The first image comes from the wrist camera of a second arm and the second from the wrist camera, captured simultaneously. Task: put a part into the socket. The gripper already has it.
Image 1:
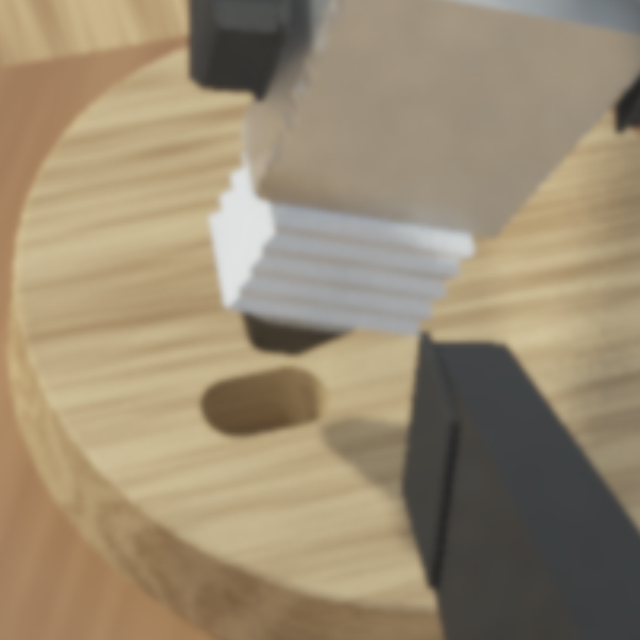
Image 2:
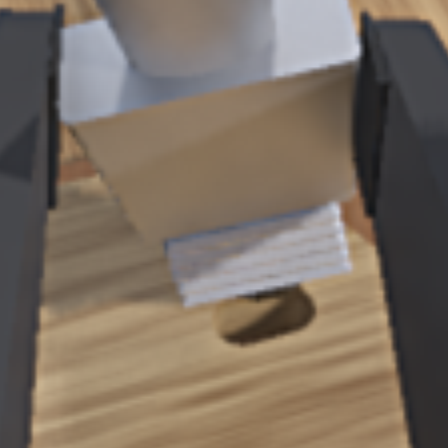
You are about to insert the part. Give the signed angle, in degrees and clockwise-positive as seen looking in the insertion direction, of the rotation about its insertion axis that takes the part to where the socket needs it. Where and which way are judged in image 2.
-13°

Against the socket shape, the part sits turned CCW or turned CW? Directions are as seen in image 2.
CW

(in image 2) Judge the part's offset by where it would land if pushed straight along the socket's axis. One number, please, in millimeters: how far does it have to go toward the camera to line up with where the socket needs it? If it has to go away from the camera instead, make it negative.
-1.6 mm

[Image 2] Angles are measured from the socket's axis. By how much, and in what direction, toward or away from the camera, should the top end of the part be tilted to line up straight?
8° away from the camera

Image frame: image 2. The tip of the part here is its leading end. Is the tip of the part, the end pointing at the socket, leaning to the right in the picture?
Yes

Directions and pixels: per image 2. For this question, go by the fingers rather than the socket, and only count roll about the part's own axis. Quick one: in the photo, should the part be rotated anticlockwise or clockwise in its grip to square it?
It should be rotated clockwise in its grip.
